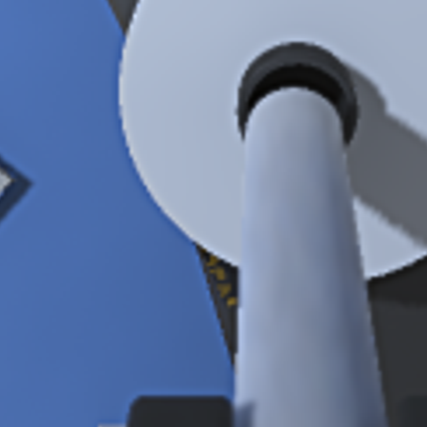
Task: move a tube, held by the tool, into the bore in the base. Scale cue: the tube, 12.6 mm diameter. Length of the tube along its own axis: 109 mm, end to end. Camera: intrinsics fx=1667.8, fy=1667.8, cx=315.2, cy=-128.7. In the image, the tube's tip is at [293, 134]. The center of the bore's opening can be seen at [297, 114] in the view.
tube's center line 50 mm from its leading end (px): [302, 283]
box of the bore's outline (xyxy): [246, 63, 349, 163]
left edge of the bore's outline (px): [246, 117]
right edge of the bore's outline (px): [349, 110]
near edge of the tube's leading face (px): [291, 88]
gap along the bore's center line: 9.3 mm
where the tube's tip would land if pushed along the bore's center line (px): [292, 114]
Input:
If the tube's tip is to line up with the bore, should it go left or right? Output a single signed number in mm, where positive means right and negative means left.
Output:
0.7
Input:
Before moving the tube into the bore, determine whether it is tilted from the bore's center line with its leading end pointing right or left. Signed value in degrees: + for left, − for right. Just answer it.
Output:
0.0
